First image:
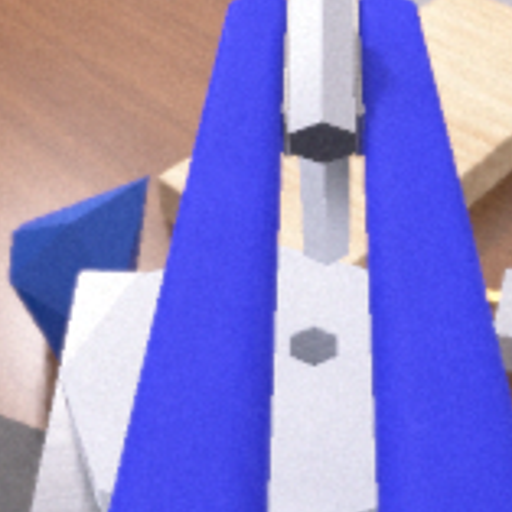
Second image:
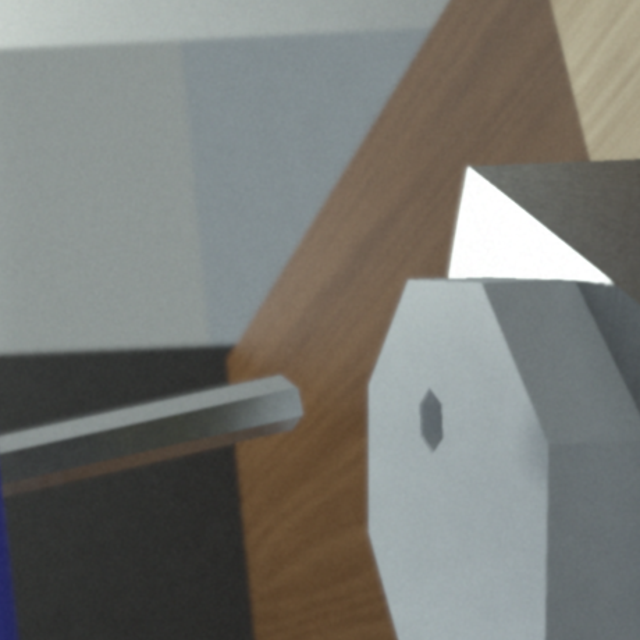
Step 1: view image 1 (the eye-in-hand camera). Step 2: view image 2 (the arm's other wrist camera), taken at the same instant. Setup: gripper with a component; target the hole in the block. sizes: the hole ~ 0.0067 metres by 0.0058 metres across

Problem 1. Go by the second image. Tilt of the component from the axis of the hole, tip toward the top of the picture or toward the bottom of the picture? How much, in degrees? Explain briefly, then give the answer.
Tip at (289, 401)
30 mm back along its center line: (33, 459)
If it were straight, that would be at (16, 412)
The difference has a component of 46.5 px toward the bottom of the picture
At about 9.37 px/mm, that's 46.5 / 9.37 = 5.0 mm
Its rear end leans asin(5.0 / 30) = 10° that way, so its tip points toward the top of the picture
Answer: Up, 10°
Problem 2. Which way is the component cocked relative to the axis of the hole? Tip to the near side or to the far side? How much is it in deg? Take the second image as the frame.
Far side, 15°
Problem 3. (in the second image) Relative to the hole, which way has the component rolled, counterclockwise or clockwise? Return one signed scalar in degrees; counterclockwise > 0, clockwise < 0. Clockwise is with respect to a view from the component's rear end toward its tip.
0
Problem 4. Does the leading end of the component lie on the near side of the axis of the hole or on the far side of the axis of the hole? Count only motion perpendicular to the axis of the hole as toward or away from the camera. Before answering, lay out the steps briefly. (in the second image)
The second image: tip at (289, 401), hole at (430, 420)
The first image: tip at (326, 245), hole at (313, 345)
Let g be the gap along the axis, d the offset away from the second image's camera, and s the offset downward in the second image
s ≈ -2.7 mm
In the second image it looks 14.2 mm out along the axis: 0.93 g + 0.36 d = 14.2
In the first image it looks 1.6 mm across the axis (right is positive): -0.5 d - 0.86 s = 1.6
Solving: g = 14.7 mm, d = 1.4 mm
Answer: Far side
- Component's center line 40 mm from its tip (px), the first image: (322, 27)
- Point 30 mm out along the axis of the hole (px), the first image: (312, 157)
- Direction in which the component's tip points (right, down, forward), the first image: [0.01, 0.68, 0.73]
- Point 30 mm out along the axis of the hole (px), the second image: (152, 432)
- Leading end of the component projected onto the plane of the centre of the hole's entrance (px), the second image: (424, 396)
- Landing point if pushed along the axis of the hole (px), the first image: (326, 329)
